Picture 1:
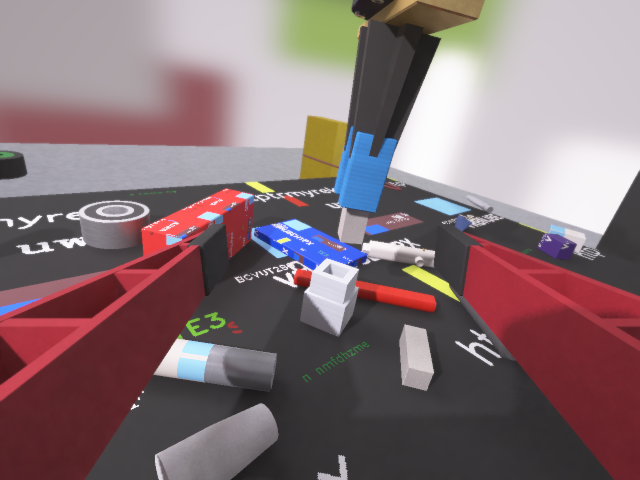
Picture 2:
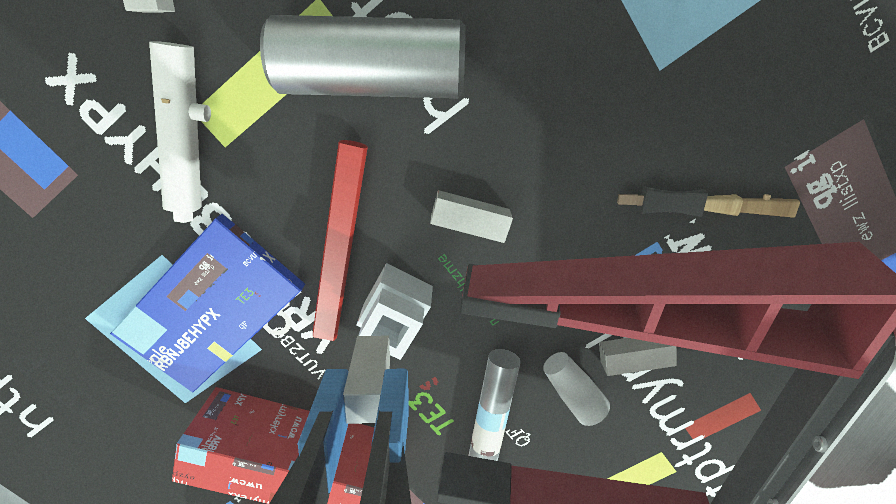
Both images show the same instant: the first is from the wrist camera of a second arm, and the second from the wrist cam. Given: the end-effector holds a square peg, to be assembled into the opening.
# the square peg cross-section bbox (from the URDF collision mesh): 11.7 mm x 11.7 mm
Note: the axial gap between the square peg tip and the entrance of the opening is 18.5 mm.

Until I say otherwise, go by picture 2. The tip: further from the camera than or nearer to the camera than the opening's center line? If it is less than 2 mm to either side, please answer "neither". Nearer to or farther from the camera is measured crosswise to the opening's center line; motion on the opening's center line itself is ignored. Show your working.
Picture 2: tip at x=374, y=348, opening at x=389, y=331
Picture 1: tip at x=349, y=238, opening at x=336, y=270
Let g be the gap along the axis, d the offset away from picture 2's camera, and s the offset to the right in picture 2
s ≈ -4.4 mm
In picture 2 it looks 7.2 mm out along the axis: 0.55 g + 0.84 d + 0.02 s = 7.2
In picture 1 it looks 18.3 mm out along the axis: 0.88 g + 0.01 d - 0.48 s = 18.3
Solving: g = 18.4 mm, d = -3.4 mm
Answer: nearer
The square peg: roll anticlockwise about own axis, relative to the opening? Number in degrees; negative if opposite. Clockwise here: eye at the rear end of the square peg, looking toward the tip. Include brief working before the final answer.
Across its tip, its midline runs from x=358, y=348 to x=389, y=348
Matched to the opening, that would run from x=359, y=342 to x=388, y=354
So it's rolled about 28° anticlockwise
Answer: 28
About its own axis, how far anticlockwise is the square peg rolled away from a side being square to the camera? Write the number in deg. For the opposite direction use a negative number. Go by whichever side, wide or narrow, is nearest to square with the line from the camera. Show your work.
Across its tip, its midline runs from x=358, y=348 to x=389, y=348
Square to the camera, that would run from x=358, y=346 to x=389, y=350
So it's rolled about 11° anticlockwise
Answer: 11
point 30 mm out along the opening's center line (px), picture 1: x=346, y=220
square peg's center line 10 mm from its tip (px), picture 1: x=353, y=221
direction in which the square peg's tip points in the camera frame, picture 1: [-0.15, 0.88, 0.46]
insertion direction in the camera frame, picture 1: [-0.15, 0.90, 0.42]
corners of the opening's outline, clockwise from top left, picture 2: x=382, y=314, x=409, y=327, x=396, y=348, x=370, y=336
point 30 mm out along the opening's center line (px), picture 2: x=379, y=377
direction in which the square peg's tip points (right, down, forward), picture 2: [-0.04, -0.40, 0.92]
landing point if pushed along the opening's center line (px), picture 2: x=380, y=322
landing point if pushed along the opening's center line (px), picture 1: x=343, y=268
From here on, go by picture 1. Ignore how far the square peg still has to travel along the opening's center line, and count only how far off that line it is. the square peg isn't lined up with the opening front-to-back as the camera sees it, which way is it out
back, away from the camera
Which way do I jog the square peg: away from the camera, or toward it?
toward
